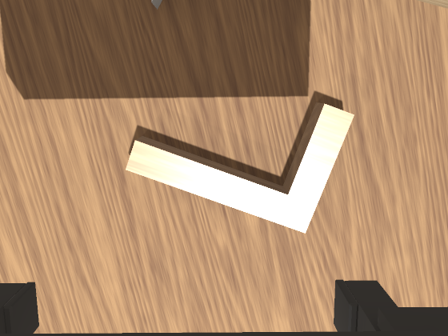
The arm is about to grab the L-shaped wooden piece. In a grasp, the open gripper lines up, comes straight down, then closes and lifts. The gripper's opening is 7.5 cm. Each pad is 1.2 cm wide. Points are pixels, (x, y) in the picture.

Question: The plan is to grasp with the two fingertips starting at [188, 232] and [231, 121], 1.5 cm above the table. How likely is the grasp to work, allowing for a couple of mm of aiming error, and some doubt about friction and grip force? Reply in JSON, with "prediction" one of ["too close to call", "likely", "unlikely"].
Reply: {"prediction": "likely"}
